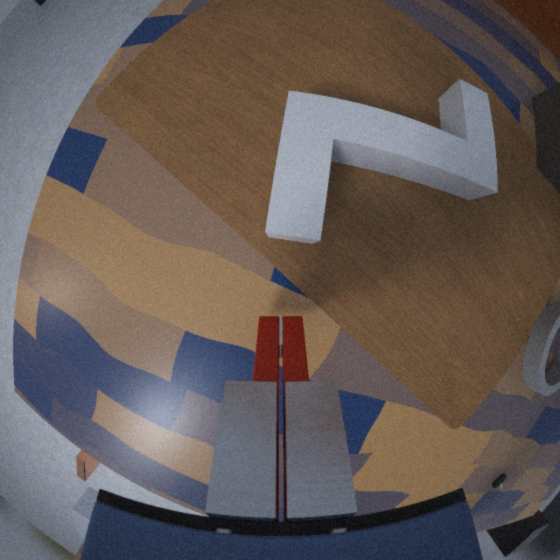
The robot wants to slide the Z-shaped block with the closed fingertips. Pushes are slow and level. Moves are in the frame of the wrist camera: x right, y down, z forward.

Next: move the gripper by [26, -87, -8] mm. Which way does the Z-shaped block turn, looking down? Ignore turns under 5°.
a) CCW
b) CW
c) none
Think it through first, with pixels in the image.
The push goes from [280, 321] to [322, 179].
In the image, it goes mostly up.
The center of mass is at [398, 147]. Projected to the push's height, it's at [394, 150].
The push's line passes left of the center of mass.
Pushing up, left of the center of mass, turns it clockwise.
Answer: b

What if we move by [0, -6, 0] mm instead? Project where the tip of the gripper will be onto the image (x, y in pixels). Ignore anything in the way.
[280, 312]

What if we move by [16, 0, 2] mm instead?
[307, 320]

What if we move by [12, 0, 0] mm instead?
[300, 321]
